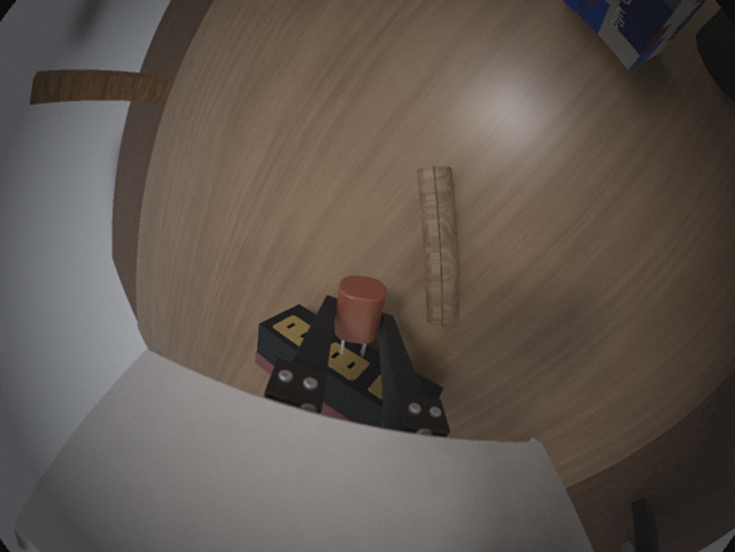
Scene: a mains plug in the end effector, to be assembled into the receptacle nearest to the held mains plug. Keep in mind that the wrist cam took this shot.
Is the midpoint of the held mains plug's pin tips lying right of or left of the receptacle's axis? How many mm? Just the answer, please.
Right, 4 mm
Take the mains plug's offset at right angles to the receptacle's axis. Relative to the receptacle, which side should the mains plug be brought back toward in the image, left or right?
Left
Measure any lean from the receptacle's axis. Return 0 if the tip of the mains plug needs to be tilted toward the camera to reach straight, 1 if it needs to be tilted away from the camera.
0
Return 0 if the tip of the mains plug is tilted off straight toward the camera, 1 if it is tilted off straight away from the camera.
1
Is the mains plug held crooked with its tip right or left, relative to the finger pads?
Right
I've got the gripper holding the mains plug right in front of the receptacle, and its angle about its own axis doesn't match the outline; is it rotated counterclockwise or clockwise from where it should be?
It's rotated 29° counterclockwise from where it should be.
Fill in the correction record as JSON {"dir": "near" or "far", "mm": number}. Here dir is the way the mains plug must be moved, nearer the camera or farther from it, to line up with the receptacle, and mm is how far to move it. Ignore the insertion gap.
{"dir": "far", "mm": 3}
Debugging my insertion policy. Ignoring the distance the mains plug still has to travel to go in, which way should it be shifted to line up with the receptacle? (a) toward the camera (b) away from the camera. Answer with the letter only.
b
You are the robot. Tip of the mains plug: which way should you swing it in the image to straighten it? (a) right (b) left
b
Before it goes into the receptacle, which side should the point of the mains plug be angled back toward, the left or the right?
It should be angled back toward the left.
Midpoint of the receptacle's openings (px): x=343, y=360
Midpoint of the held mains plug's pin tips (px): x=352, y=352
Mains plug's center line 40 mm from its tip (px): x=360, y=301
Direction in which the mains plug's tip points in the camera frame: [-0.14, 0.83, 0.54]
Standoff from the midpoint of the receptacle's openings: 11 mm
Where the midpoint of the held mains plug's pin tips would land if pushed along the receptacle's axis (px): x=347, y=364
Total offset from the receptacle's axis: 5 mm
